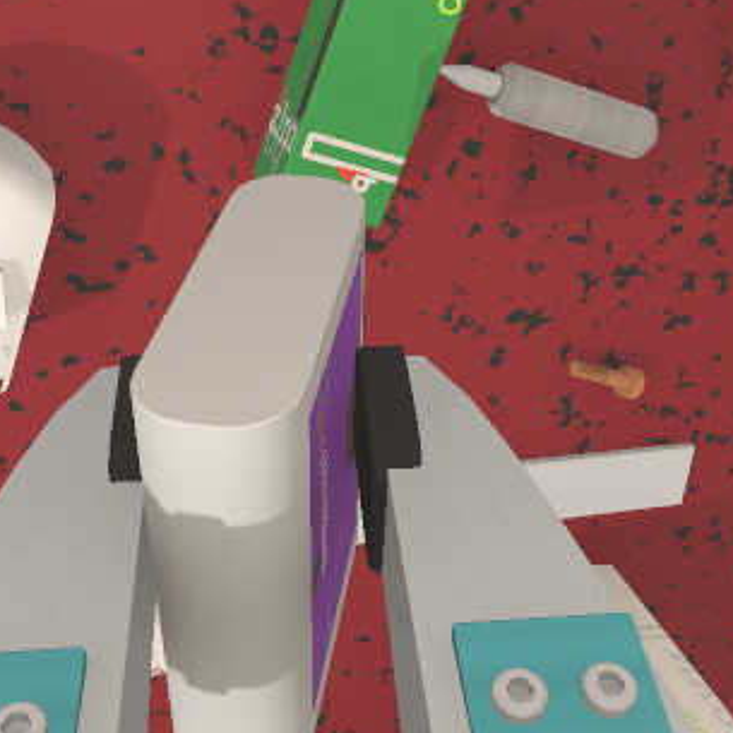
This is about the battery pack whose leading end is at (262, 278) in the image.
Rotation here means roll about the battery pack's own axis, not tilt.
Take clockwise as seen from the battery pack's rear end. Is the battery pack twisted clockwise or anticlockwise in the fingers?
anticlockwise

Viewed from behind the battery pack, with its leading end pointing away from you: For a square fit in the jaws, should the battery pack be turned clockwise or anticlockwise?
clockwise

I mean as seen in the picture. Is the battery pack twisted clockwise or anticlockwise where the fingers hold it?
clockwise
